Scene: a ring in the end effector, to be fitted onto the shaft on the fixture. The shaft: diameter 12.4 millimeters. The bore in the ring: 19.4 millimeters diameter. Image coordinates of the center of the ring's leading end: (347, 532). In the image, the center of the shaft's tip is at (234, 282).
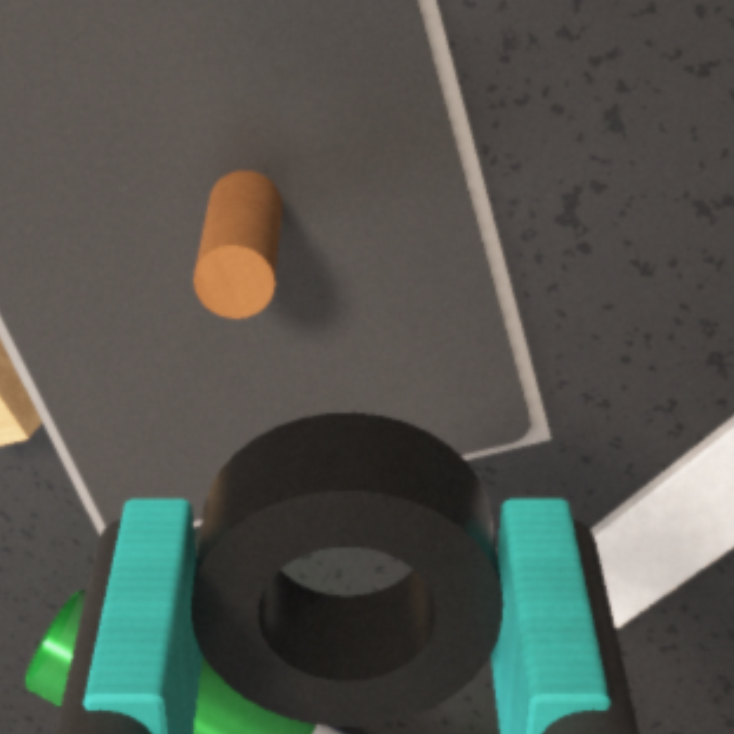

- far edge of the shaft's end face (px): (232, 318)
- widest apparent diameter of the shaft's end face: 81 px
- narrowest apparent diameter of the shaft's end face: 72 px
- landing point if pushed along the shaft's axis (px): (349, 281)
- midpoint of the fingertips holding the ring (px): (346, 577)
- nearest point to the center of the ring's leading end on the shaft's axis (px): (196, 533)
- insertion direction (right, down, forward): [0.01, -0.58, 0.81]
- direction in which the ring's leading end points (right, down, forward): [0.00, -0.60, 0.80]
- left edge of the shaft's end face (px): (193, 278)

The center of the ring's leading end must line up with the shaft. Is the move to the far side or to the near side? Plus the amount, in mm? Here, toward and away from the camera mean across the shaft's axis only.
1.9 mm to the far side
